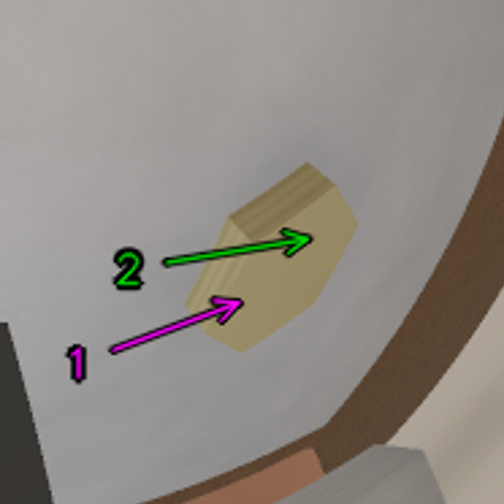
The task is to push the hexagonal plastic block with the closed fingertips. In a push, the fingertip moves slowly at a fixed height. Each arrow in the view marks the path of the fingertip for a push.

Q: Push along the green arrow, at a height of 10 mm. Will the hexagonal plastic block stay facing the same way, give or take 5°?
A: No.
